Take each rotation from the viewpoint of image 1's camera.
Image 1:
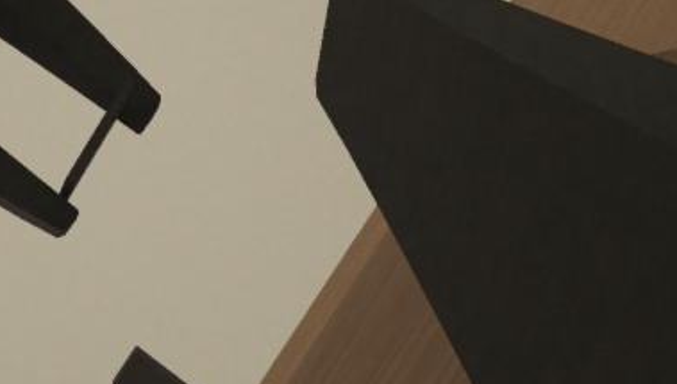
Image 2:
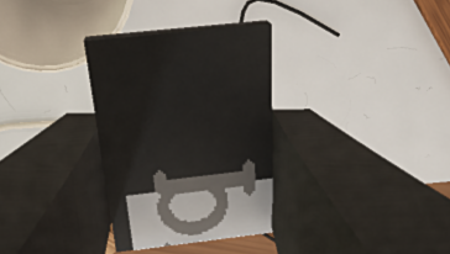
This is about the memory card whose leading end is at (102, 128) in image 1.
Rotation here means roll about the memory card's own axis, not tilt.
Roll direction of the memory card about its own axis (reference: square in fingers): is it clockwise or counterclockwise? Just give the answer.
Counterclockwise
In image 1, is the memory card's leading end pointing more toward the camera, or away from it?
Toward
